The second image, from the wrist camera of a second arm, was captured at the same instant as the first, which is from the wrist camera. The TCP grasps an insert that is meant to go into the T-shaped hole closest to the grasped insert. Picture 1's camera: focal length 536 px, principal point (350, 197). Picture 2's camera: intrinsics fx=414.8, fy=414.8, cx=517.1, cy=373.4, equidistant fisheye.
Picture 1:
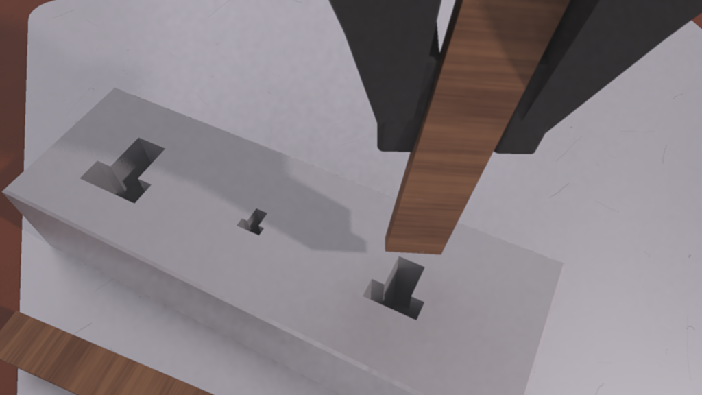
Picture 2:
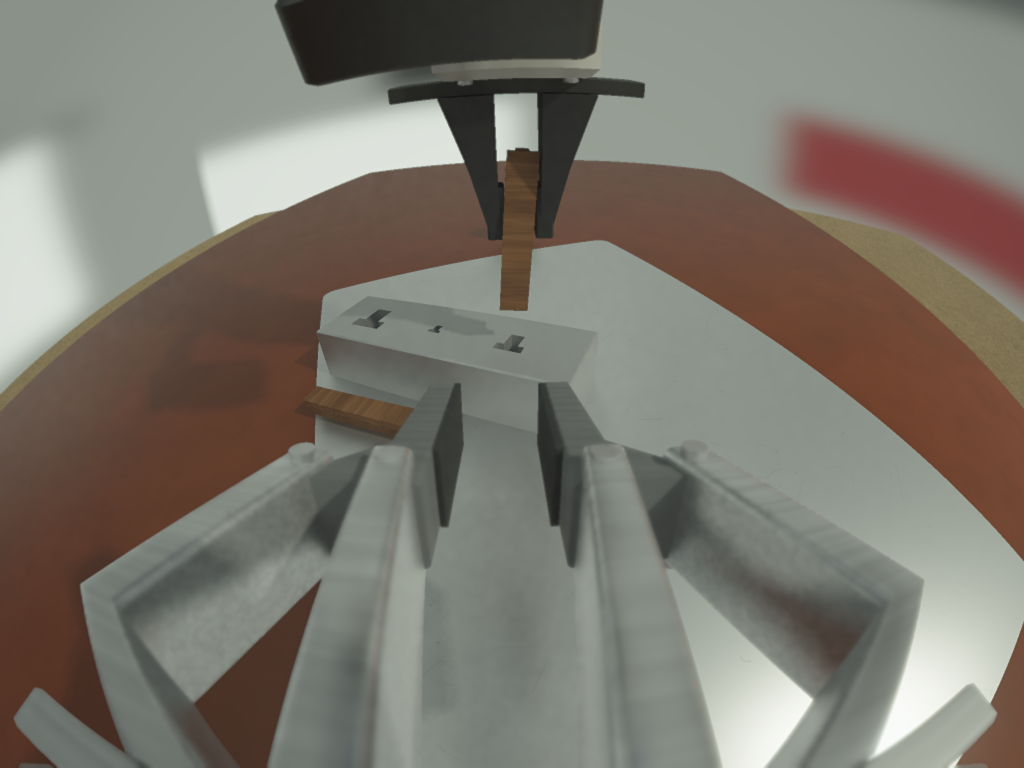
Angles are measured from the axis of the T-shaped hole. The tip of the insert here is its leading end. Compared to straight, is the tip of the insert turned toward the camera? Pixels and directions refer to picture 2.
No
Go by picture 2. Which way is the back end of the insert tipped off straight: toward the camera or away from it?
The back end is tipped toward the camera.
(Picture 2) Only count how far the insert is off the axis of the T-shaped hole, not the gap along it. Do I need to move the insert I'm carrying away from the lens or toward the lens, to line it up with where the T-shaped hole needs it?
I need to move it toward the lens.
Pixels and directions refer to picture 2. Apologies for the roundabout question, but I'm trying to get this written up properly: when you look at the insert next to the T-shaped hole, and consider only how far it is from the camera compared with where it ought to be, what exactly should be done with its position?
Move it closer to the camera
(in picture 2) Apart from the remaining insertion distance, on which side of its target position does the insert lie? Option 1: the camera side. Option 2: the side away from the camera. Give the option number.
2
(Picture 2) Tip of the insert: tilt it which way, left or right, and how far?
5° to the right
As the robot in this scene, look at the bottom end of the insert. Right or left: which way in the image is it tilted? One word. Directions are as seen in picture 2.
left
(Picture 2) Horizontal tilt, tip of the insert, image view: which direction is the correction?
Right
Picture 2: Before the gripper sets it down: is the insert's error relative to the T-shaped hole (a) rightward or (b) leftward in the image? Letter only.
a
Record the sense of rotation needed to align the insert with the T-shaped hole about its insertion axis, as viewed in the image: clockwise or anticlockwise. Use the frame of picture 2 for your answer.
clockwise
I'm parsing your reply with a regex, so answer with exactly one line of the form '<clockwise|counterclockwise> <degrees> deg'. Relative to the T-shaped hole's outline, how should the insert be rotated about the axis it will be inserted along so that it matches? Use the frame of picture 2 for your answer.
clockwise 25 deg
